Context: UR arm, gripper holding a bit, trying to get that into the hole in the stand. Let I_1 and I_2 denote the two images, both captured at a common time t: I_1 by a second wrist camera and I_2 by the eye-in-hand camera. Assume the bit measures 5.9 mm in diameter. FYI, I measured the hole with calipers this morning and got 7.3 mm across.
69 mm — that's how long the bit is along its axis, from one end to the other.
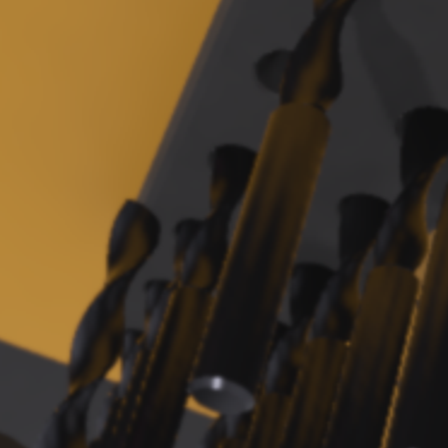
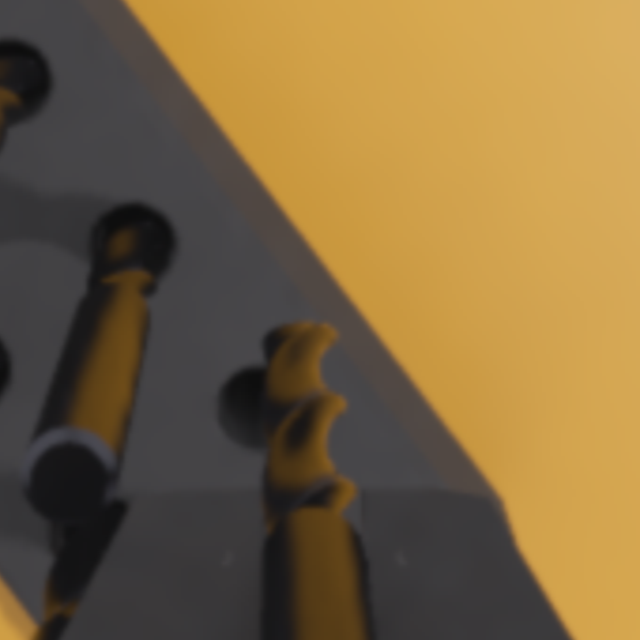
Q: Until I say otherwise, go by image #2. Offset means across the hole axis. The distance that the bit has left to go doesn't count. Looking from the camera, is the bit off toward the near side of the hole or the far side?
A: Near side
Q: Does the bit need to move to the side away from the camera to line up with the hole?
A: Yes
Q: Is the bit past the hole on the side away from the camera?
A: No
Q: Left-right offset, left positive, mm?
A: -3.6 mm
